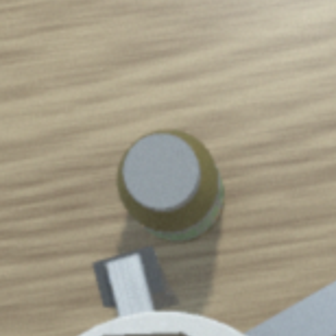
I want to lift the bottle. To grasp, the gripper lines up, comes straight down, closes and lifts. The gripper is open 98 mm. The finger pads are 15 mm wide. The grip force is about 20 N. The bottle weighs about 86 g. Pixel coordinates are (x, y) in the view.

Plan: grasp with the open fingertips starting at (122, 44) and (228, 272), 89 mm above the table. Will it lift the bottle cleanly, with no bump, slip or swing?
Yes
